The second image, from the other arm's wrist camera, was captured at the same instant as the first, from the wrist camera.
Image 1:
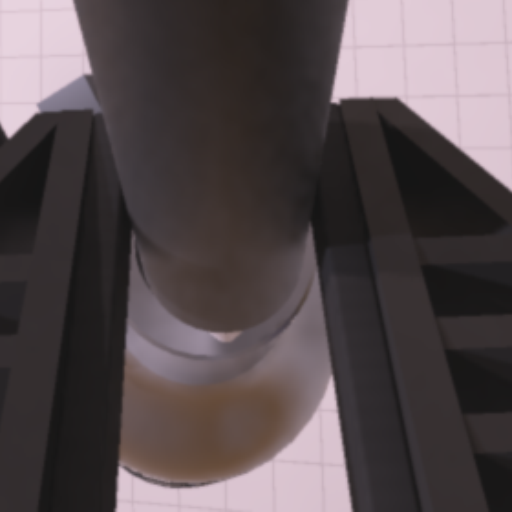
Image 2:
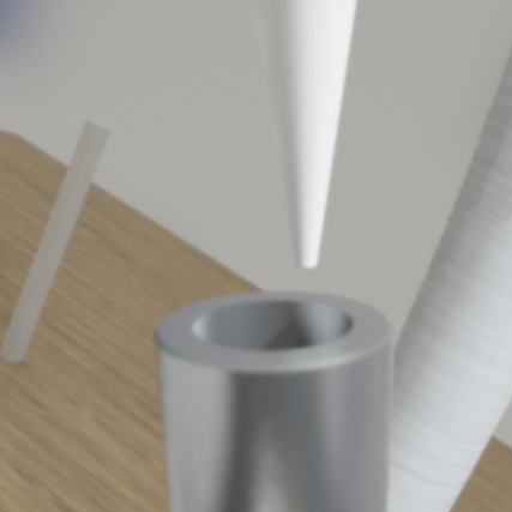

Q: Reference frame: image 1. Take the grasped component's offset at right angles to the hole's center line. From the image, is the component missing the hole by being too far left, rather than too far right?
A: No
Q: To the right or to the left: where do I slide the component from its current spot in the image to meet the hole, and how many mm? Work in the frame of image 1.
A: To the left, 1.4 mm
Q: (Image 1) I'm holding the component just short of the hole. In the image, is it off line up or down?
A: down
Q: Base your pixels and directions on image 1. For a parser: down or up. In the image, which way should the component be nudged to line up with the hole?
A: up
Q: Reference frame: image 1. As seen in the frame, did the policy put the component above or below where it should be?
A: Below
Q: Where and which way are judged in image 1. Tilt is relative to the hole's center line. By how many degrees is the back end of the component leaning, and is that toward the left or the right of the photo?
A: 3°, toward the left.
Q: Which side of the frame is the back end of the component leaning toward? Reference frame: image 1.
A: Left
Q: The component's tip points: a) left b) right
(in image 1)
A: b
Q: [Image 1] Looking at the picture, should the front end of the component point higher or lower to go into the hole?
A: higher
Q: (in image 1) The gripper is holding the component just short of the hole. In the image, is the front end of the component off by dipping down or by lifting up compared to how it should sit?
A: down
